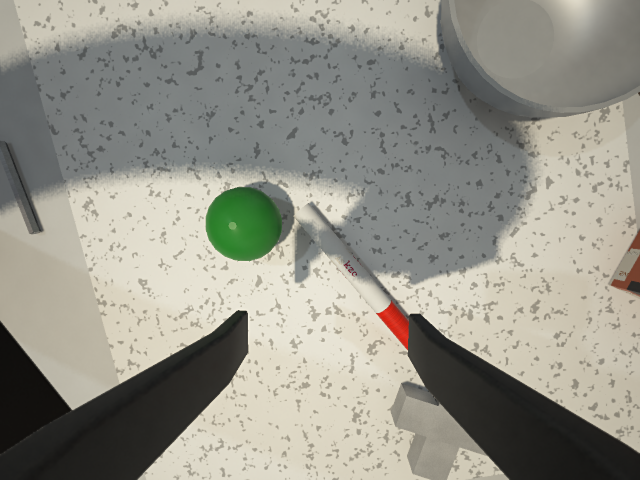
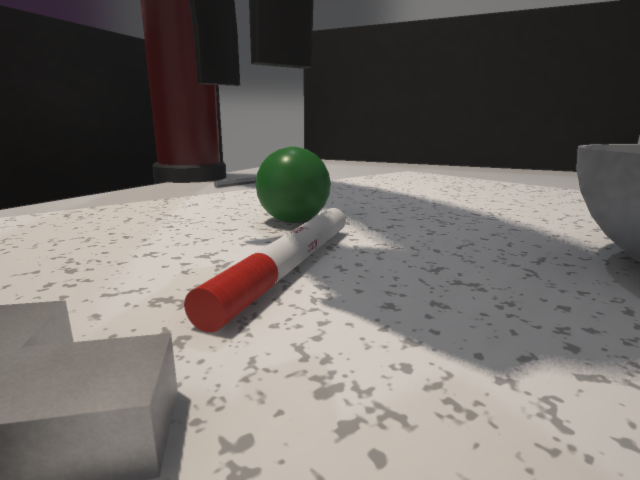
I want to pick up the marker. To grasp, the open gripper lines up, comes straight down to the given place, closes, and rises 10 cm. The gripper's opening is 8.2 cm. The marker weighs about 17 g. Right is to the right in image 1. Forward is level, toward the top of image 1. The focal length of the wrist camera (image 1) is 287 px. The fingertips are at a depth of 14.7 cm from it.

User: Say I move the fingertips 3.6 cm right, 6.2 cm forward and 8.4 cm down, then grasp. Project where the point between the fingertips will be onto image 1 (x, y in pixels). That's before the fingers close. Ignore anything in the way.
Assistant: (374, 212)

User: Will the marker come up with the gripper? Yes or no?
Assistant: No

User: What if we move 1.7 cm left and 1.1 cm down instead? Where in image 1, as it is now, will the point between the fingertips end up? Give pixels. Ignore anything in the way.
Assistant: (297, 325)

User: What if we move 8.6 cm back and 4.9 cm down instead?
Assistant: (327, 422)

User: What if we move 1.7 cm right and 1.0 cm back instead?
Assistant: (361, 353)

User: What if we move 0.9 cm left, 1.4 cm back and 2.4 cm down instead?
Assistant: (311, 339)
